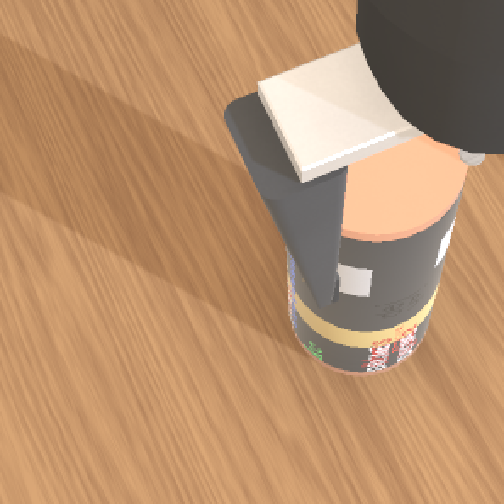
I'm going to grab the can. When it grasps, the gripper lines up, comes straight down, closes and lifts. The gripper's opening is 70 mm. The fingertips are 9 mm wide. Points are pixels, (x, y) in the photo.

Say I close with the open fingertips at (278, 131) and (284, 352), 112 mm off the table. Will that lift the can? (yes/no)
no
